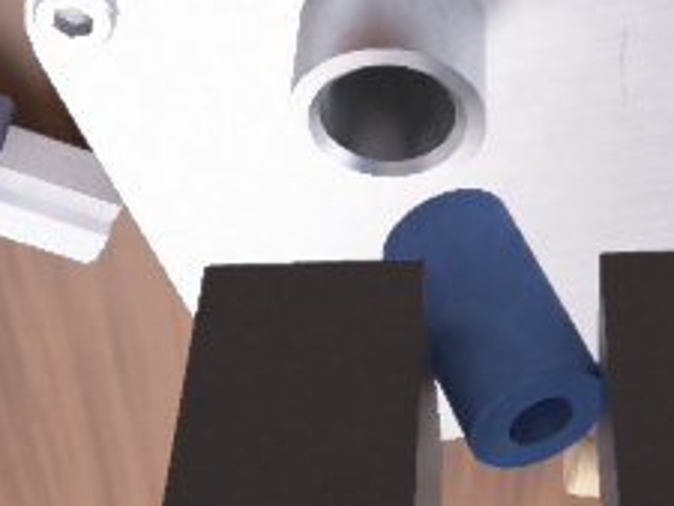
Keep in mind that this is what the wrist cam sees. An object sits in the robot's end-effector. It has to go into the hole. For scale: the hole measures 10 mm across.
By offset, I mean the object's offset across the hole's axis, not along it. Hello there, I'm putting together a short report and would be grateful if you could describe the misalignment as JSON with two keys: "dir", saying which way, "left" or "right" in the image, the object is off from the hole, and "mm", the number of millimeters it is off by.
{"dir": "right", "mm": 4.5}
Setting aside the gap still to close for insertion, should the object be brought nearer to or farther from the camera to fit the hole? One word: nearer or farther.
nearer
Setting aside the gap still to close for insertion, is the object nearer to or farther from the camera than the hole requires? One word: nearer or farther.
farther
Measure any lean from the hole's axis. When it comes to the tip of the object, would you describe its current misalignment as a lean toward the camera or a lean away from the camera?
Away
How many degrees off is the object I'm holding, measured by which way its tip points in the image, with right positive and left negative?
-22°
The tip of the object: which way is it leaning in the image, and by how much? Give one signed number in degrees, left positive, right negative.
22°
